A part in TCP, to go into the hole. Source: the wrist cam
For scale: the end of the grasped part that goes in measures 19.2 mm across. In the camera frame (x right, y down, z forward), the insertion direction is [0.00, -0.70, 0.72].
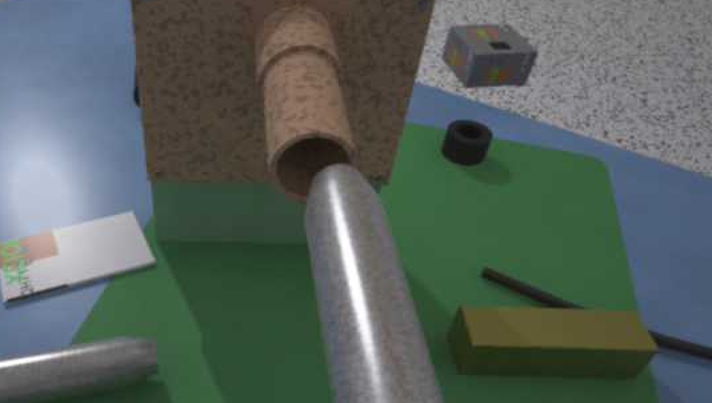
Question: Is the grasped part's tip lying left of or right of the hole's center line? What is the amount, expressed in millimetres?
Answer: 5.3 mm right
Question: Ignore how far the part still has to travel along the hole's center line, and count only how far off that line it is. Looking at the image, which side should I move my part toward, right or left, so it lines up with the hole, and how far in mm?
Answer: Left, 5.3 mm
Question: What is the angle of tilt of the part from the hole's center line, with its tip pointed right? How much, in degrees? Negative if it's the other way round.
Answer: -1.1
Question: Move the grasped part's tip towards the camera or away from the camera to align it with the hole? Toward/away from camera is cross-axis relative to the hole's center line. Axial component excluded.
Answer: away
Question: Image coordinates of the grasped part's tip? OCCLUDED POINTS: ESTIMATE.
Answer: (336, 184)
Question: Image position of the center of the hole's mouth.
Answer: (313, 170)
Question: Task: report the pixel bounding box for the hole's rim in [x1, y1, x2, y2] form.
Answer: [276, 139, 350, 198]
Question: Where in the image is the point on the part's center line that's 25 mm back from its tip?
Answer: (352, 253)
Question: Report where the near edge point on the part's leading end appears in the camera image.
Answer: (333, 164)
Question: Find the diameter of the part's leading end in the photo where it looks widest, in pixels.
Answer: 51
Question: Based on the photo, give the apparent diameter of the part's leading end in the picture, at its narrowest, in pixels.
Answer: 39
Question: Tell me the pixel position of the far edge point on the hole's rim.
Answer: (318, 197)
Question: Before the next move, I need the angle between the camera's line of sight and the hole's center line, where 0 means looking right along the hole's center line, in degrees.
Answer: 37.6
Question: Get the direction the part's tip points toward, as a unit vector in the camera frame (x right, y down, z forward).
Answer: [-0.02, -0.69, 0.72]
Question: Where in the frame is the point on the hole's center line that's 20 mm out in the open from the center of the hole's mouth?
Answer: (321, 219)
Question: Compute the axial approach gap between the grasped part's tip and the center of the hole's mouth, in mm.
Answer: 8.8
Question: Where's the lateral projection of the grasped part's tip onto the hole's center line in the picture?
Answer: (316, 190)
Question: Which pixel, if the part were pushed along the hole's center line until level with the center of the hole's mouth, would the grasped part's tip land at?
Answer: (332, 164)
